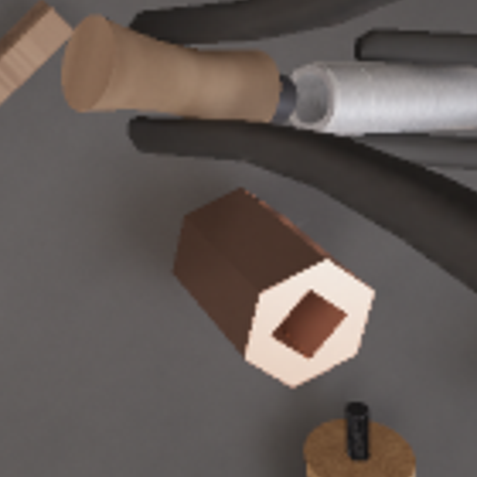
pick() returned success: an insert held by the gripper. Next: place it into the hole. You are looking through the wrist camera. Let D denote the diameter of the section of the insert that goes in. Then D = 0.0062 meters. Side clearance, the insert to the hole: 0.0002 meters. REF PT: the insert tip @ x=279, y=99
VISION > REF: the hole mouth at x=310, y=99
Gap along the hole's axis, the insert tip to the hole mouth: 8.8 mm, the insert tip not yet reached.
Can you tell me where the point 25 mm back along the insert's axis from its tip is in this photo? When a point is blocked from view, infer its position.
x=106, y=66
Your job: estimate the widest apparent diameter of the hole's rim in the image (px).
51 px
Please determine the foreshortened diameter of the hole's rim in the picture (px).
38 px
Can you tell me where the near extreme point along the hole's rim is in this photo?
x=329, y=98
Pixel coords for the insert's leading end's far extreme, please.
x=261, y=100
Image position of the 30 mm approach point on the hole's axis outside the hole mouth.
x=114, y=103
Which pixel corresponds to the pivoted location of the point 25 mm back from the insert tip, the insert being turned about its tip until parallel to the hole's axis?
x=105, y=103
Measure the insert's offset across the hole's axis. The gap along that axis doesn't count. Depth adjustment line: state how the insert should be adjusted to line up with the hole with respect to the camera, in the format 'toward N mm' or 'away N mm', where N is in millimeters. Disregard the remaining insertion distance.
away 3.9 mm
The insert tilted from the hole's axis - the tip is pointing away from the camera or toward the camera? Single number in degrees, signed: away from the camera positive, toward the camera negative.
0
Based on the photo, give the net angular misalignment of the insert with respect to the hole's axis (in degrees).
9 deg
